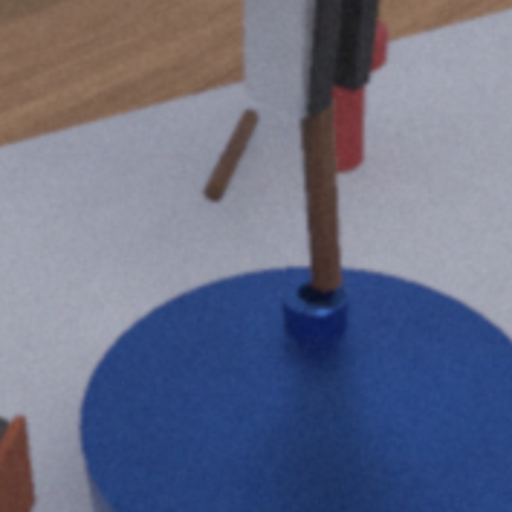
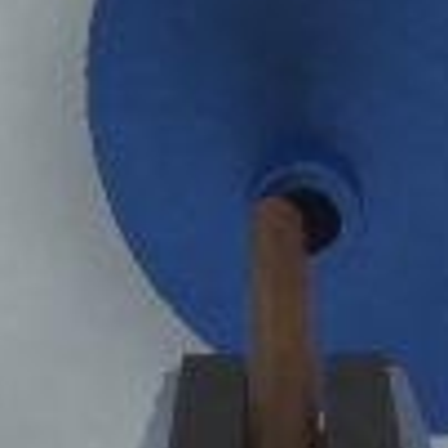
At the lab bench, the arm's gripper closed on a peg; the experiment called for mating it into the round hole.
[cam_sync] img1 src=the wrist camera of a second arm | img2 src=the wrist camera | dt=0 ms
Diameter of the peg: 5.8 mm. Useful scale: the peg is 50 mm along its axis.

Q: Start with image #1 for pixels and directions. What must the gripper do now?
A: Swing the peg's rear end 3 degrees right, pivoting on its tip. Move the peg 2.0 mm left and 2.6 mm closer to the camera. Then slide it straight in.
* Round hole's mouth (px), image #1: (315, 292)
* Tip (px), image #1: (326, 283)
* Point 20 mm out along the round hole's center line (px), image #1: (314, 196)
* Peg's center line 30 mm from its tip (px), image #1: (317, 134)
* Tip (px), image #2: (273, 222)
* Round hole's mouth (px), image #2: (306, 222)
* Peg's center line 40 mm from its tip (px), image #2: (283, 432)
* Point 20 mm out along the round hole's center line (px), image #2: (309, 306)
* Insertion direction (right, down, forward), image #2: [-0.02, -0.38, 0.93]
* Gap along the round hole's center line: 0.3 mm
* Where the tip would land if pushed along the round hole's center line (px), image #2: (273, 221)
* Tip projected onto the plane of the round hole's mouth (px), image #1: (326, 284)
